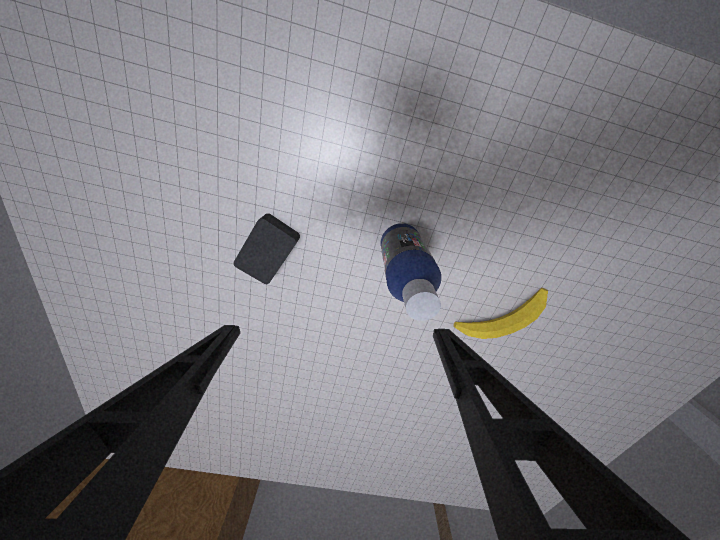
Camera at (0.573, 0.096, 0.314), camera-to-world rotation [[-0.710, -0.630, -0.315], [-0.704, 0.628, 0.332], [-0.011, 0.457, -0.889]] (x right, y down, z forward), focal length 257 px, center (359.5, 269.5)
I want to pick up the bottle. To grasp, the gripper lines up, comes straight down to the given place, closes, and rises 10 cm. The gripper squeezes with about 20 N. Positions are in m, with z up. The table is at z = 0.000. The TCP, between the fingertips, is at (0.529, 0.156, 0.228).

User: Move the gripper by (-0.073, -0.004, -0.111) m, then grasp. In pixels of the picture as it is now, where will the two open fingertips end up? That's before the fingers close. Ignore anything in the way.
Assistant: (365, 289) and (457, 291)

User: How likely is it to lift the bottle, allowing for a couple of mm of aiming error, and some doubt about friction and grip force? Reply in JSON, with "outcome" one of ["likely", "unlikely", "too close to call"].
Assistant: {"outcome": "likely"}
